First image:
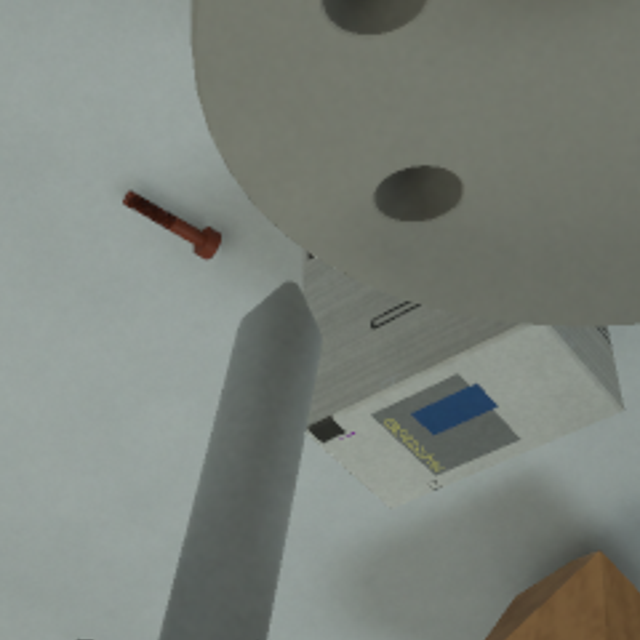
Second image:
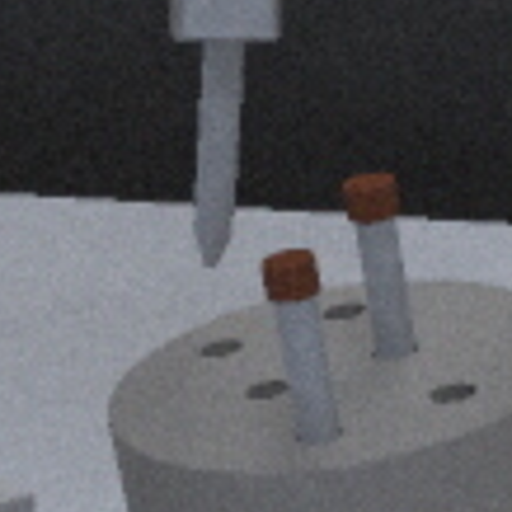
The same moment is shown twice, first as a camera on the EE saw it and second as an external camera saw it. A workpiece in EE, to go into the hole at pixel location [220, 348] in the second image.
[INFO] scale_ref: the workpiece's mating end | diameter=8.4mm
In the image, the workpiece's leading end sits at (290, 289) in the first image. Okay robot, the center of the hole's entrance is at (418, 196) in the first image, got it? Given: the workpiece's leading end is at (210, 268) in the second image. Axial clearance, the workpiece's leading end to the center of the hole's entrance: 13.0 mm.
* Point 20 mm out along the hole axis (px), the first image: (434, 353)
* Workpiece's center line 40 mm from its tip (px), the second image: (222, 79)
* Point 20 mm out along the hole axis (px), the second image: (203, 260)
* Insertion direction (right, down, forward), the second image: [0.18, 0.88, 0.44]
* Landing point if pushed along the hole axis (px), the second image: (221, 323)
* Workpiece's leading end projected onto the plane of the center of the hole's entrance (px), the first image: (286, 189)
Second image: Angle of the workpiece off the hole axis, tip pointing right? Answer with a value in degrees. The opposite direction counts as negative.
-14
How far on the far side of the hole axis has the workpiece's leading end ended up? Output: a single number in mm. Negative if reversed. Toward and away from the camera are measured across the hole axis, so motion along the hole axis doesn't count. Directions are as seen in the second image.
14
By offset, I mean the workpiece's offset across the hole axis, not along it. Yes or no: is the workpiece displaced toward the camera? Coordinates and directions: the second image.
No
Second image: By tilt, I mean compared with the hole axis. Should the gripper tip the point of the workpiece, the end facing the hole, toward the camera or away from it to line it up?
Away from it
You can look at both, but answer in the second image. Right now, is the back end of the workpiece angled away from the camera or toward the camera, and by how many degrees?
Away from the camera, 11 degrees
